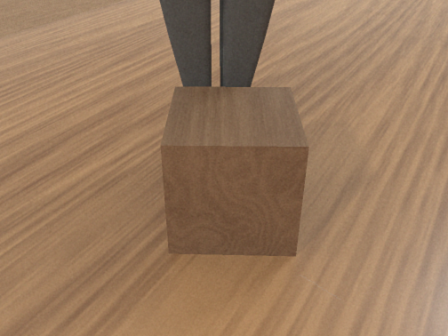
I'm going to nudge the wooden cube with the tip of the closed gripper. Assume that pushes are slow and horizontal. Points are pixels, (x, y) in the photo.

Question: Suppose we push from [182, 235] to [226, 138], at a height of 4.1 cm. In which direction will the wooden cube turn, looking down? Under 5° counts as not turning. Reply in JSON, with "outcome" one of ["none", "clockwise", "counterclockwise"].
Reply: {"outcome": "none"}
